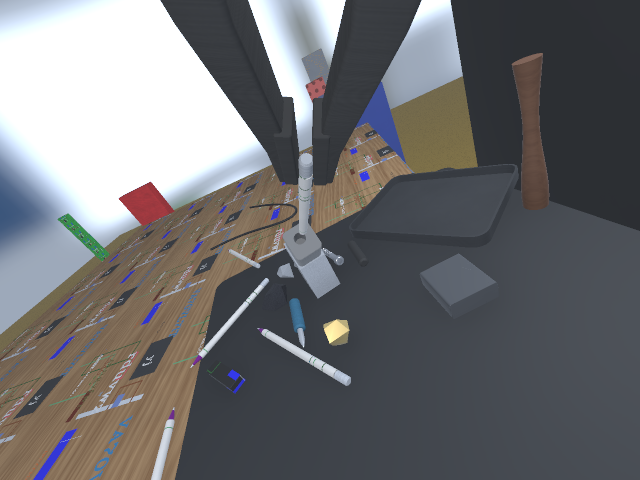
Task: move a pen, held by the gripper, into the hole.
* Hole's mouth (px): (299, 238)
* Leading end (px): (302, 235)
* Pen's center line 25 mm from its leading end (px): (303, 227)
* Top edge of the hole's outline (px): (300, 232)
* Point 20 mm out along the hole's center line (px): (298, 233)
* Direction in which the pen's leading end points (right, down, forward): [-0.09, 0.24, 0.97]

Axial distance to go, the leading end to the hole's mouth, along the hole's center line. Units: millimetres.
Hard to tell when looking along the axis: about 3 to 32 mm. A look from the side would settle it.
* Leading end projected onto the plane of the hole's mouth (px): (303, 237)

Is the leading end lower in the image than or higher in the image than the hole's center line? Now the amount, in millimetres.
1.5 mm higher

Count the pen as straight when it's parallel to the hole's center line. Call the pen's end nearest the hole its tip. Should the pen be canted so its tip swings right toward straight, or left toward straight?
Right

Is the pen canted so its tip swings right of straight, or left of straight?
Left
